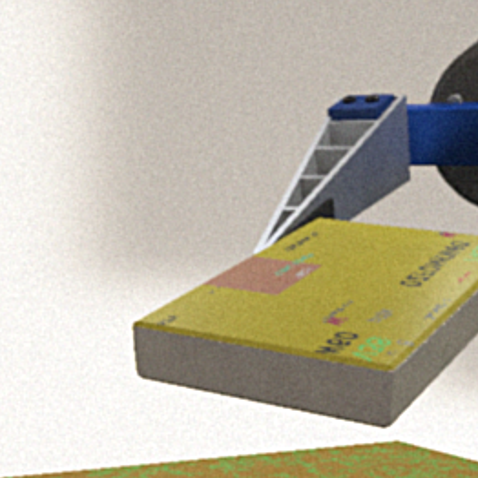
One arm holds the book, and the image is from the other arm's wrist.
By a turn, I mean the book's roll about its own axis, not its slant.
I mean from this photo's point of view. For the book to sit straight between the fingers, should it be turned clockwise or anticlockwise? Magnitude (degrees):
anticlockwise, 4.2°

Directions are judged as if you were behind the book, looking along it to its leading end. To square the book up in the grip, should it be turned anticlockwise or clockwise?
clockwise
